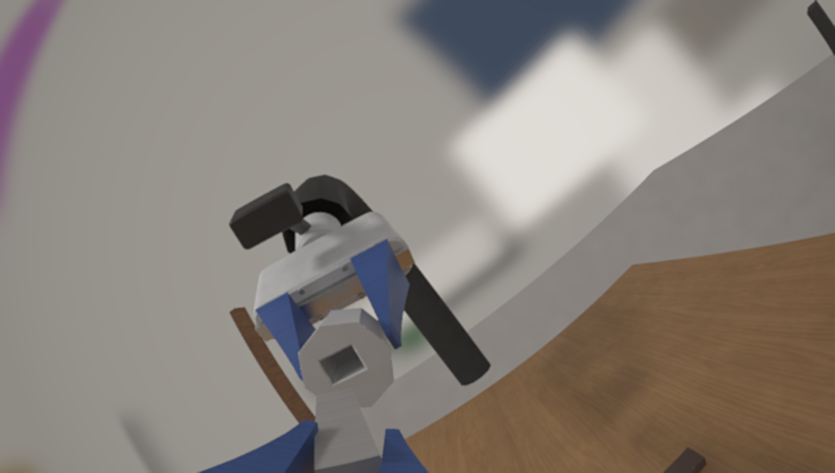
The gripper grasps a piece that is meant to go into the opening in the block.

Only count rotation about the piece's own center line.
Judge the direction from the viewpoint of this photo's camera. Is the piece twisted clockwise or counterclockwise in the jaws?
Counterclockwise
